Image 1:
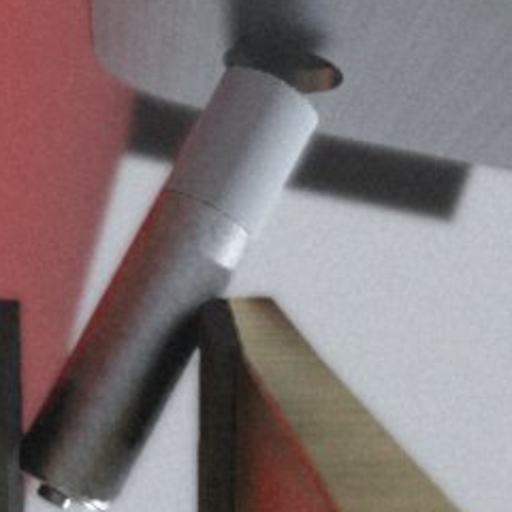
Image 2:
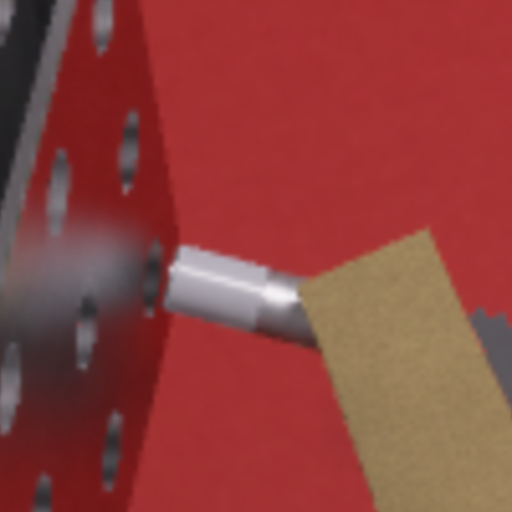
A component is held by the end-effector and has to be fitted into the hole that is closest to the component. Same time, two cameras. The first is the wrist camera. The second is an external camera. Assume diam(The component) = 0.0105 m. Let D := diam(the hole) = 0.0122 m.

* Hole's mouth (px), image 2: [152, 277]
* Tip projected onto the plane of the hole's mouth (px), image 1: [276, 71]
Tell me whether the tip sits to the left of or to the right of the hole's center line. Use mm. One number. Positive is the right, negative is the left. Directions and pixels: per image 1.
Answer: -0.5
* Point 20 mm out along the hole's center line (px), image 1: [243, 263]
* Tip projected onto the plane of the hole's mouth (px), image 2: [154, 275]
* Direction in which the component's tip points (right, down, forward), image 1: [0.47, -0.86, 0.19]
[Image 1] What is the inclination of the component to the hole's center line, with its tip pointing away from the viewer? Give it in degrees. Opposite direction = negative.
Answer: +2
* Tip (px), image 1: [271, 95]
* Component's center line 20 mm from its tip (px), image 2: [294, 310]
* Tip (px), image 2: [169, 276]
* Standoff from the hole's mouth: 2.5 mm
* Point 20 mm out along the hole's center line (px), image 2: [279, 289]
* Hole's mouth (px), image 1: [282, 69]
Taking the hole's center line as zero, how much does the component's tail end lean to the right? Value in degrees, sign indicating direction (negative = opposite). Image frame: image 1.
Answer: -16
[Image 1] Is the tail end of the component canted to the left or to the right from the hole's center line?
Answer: Left
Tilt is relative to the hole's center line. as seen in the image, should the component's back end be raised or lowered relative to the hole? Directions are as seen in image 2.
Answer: it should be raised.
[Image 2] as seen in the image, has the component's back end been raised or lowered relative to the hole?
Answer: it's been lowered.
